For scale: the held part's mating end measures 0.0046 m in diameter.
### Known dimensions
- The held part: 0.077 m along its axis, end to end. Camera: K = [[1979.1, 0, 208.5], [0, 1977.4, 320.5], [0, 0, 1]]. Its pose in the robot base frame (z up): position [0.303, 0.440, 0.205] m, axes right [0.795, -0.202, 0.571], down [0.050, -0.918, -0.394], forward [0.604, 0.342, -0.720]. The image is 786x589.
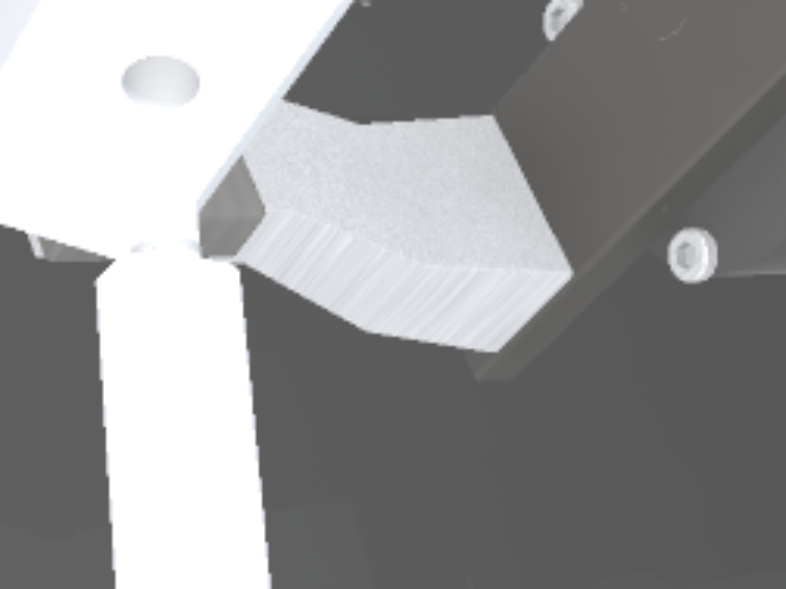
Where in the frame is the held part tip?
[161, 196]

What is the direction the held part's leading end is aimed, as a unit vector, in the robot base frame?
[0.13, 0.99, 0.03]

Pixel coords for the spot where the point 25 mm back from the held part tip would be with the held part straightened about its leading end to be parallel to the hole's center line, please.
[154, 513]

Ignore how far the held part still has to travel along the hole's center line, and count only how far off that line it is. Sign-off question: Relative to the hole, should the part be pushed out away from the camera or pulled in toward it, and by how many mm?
In toward the camera, 3.3 mm

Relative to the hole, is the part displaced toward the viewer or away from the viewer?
Away from the viewer

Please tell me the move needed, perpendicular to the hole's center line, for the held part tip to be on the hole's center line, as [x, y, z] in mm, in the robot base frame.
[-1.7, 1.0, 2.6]

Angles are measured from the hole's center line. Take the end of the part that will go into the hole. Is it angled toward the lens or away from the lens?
Toward the lens

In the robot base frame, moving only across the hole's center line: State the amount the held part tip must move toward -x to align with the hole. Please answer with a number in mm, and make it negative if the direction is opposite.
1.7

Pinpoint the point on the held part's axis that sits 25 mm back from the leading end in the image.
[190, 557]

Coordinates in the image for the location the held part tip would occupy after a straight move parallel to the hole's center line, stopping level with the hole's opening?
[162, 119]

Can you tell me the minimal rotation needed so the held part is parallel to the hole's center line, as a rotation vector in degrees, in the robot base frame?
[-9, 2, -12]

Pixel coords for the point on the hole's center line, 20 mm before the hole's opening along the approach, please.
[155, 317]

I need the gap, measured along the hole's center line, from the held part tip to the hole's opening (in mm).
7.1 mm

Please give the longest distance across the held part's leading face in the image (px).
69 px

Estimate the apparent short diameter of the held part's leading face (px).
31 px

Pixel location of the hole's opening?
[160, 85]
